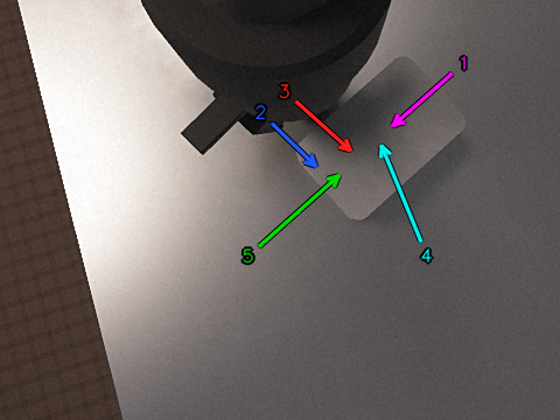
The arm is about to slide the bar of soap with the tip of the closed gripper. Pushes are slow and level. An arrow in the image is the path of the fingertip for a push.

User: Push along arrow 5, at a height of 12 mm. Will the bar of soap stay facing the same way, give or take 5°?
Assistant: Yes
